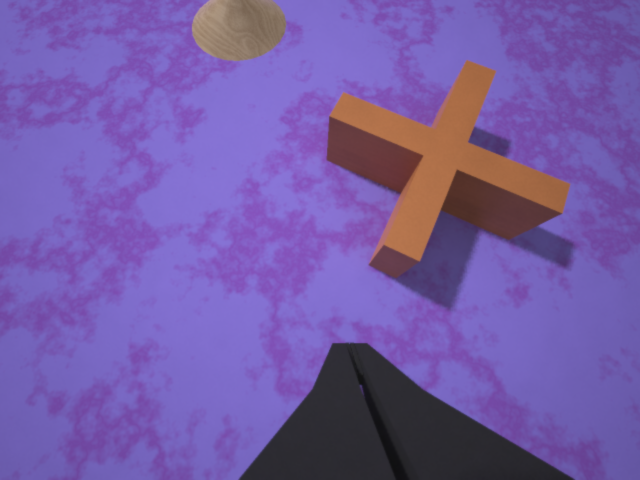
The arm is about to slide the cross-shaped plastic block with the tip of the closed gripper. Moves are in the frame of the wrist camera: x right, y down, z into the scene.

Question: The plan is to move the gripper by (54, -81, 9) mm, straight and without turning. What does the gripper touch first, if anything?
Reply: The cross-shaped plastic block
